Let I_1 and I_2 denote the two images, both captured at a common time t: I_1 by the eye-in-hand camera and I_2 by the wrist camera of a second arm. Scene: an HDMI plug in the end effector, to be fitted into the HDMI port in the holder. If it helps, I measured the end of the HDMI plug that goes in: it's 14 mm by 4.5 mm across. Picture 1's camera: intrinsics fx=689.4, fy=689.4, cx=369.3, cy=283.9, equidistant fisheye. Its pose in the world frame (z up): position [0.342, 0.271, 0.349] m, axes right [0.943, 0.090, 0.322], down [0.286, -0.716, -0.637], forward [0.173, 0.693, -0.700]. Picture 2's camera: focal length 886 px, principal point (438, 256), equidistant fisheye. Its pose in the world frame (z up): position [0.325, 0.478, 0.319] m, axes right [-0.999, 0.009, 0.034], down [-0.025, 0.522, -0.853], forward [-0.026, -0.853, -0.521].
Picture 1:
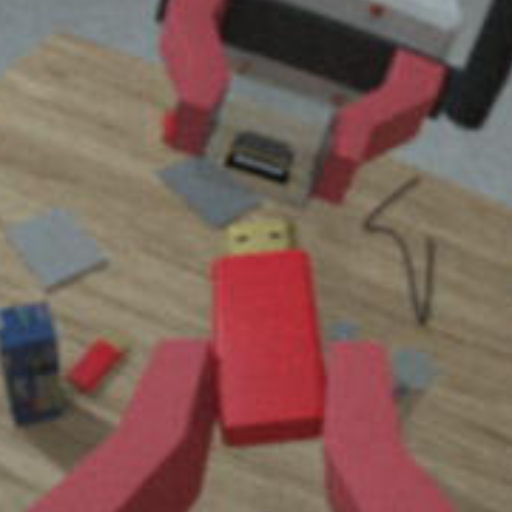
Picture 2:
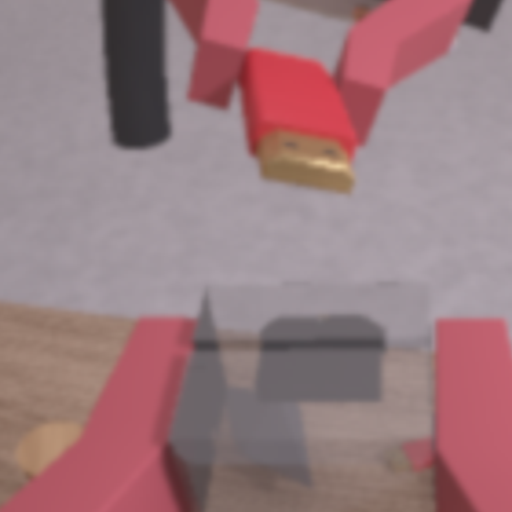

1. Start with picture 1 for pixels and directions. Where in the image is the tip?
(258, 230)

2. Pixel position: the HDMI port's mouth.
(258, 166)

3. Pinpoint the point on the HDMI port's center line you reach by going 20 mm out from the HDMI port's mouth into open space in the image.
(242, 218)

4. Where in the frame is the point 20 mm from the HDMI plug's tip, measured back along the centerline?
(264, 314)

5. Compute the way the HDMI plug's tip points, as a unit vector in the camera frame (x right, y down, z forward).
[-0.16, -0.74, 0.66]

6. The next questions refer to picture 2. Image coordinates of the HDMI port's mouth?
(322, 334)

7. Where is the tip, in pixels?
(310, 175)

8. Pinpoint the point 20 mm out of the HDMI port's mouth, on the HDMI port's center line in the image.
(331, 239)

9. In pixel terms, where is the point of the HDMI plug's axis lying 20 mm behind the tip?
(295, 118)

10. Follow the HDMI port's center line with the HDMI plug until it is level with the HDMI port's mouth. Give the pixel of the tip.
(291, 303)

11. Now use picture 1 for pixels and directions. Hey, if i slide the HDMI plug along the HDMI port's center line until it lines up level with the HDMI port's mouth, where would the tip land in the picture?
(279, 151)

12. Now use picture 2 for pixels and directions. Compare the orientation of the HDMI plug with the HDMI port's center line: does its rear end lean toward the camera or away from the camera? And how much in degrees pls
5 deg away

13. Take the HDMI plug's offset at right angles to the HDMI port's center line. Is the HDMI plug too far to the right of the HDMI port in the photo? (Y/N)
N

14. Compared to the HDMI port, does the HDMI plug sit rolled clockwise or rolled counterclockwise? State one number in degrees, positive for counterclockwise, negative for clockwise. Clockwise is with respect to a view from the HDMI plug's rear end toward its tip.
20

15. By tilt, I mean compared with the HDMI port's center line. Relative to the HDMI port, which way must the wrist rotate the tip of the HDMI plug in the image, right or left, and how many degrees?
Left, 12 degrees

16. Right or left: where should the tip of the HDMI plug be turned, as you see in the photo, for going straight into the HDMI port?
left

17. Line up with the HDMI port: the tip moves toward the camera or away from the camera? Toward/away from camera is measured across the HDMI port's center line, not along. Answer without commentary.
Away

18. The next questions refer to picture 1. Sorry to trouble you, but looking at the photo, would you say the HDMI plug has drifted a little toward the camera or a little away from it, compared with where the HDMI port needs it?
toward

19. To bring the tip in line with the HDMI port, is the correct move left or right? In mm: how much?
4 mm left

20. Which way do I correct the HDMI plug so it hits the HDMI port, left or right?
left

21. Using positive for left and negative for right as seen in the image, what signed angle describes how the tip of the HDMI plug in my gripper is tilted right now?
13°
